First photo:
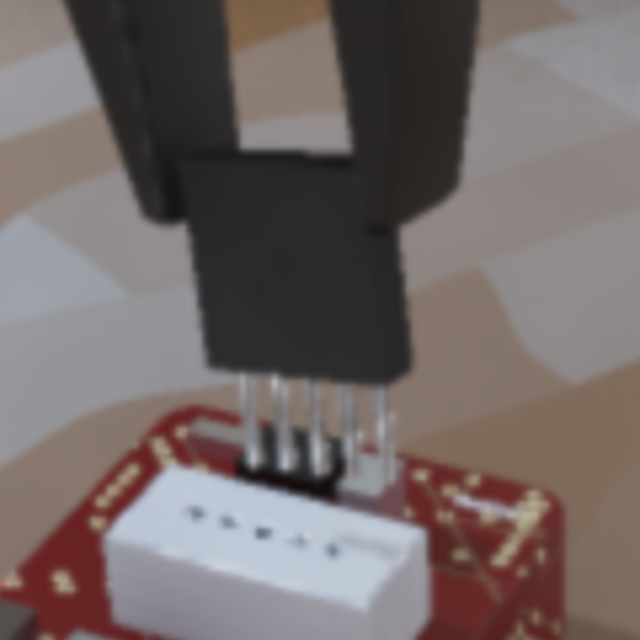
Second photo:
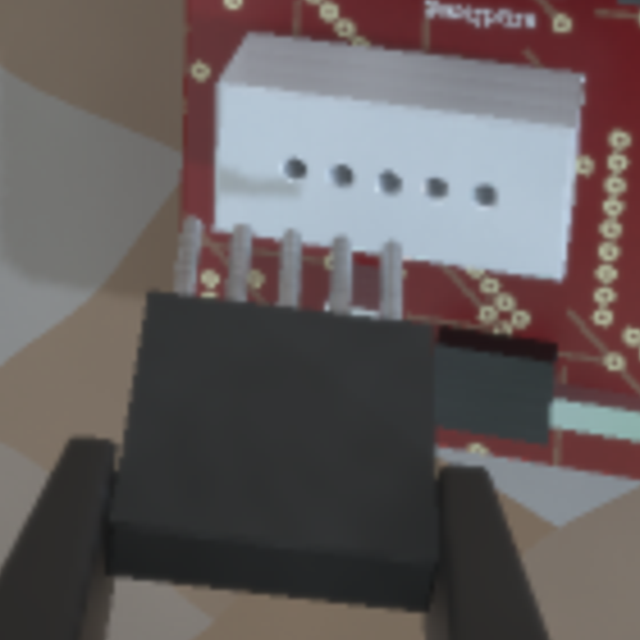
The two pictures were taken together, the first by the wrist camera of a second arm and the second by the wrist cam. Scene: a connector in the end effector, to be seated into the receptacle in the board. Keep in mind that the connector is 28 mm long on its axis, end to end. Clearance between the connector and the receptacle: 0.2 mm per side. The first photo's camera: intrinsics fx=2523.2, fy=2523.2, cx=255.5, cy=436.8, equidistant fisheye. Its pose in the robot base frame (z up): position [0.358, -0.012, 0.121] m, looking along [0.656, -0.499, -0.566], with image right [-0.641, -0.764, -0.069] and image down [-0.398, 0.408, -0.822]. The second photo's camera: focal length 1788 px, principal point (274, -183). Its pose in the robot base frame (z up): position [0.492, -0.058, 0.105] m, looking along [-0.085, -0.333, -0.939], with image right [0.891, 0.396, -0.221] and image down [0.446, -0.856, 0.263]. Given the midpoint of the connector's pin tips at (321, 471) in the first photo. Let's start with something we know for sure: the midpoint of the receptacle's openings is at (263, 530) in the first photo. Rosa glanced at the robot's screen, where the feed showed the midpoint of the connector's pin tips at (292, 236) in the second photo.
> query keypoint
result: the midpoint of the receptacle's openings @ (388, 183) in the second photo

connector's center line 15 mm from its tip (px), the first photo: (301, 305)
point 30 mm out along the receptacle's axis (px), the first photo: (239, 237)
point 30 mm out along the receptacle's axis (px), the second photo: (303, 422)
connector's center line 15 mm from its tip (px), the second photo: (281, 396)
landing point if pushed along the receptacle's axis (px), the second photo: (312, 189)
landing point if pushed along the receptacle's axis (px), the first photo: (326, 537)
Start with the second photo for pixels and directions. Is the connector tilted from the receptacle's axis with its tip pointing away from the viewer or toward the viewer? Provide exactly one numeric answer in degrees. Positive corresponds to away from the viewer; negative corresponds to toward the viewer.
-8
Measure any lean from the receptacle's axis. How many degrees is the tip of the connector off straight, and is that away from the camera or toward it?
8°, toward the camera
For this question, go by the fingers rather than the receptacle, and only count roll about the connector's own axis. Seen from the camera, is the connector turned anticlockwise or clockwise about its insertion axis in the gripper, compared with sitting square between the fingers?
Clockwise
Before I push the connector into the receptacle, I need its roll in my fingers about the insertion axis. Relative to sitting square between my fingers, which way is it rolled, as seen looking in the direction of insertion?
Clockwise
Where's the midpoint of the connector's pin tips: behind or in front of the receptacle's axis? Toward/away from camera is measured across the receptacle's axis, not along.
behind
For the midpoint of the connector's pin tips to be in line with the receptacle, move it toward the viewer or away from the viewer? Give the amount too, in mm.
2.9 mm toward
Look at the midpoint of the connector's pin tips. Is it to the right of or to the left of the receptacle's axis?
left
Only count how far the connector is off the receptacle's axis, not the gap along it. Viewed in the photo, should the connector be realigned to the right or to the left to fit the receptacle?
Right
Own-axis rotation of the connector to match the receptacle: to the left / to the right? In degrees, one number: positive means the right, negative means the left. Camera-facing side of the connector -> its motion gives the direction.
-6
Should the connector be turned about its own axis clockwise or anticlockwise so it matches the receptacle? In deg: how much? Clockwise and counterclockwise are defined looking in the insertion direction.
6° anticlockwise
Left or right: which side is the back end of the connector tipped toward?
Right
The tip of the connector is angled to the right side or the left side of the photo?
It is angled to the left side.
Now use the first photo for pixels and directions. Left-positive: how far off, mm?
-5.5 mm
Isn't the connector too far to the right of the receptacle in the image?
Yes
